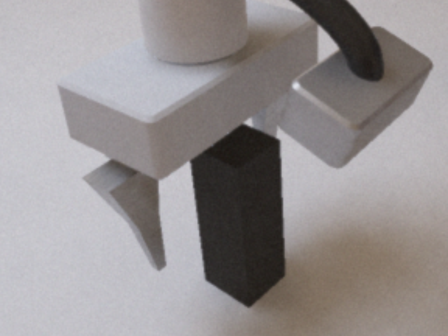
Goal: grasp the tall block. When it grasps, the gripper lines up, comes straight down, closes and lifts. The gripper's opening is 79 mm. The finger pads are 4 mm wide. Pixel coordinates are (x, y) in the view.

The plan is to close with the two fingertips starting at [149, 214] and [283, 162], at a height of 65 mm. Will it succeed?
Yes
